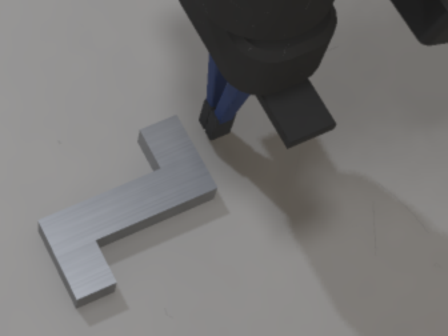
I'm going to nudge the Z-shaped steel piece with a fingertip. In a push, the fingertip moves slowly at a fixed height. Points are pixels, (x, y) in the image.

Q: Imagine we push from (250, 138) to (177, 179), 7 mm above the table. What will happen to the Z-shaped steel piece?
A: It slides along with almost no turn.
